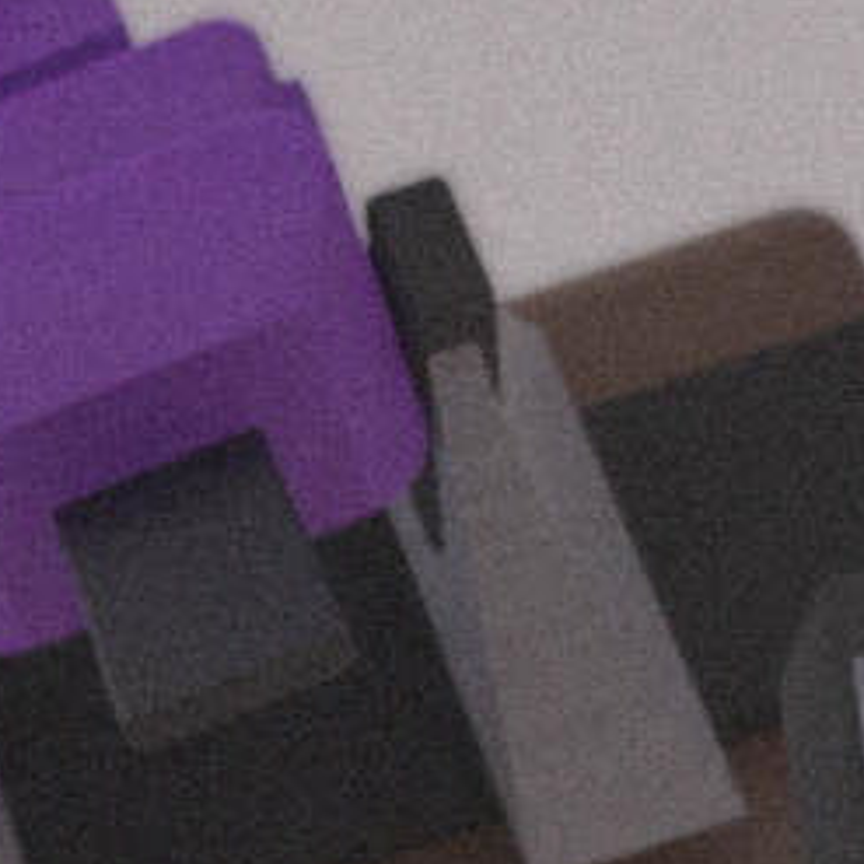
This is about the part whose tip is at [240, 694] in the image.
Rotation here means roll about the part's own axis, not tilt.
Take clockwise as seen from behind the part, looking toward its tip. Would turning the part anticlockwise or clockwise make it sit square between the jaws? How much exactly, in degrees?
5 deg anticlockwise
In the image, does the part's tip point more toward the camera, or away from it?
toward
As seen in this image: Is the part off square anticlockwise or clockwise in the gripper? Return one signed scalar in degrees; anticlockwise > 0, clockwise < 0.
5
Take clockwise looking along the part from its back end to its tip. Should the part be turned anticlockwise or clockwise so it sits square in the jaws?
anticlockwise
